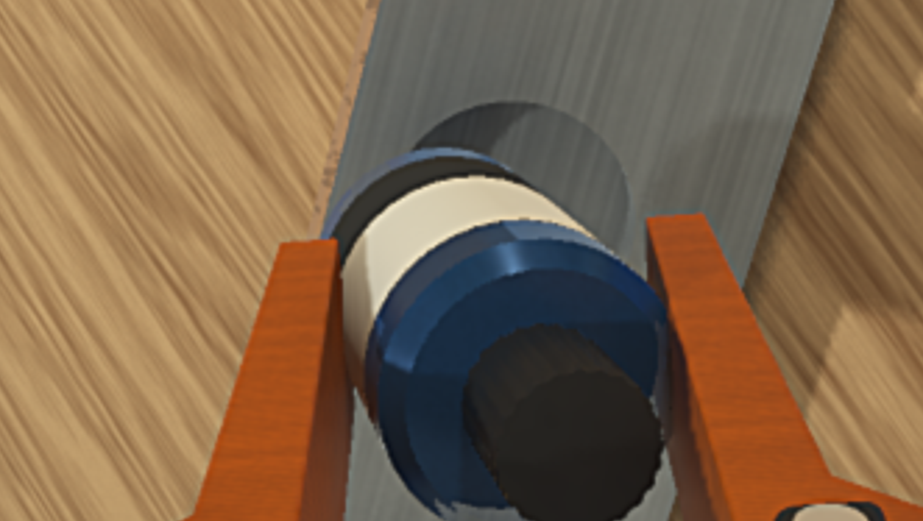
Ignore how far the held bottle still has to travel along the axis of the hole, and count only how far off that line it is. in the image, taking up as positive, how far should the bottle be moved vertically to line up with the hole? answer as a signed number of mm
-2.4 mm
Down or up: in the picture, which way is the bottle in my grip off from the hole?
up
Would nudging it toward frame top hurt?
Yes
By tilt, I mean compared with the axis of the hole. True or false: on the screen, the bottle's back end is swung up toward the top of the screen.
True
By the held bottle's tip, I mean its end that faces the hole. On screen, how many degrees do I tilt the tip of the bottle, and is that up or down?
2°, up
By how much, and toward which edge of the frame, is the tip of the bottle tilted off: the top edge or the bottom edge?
2° toward the bottom edge
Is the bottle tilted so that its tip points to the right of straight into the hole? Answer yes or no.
no
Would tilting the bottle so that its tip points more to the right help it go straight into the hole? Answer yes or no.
yes
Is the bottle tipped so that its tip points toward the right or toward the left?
Its tip points toward the left.
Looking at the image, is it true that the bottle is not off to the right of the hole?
Yes
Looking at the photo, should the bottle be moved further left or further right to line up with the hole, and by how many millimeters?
Further right, 9.1 mm
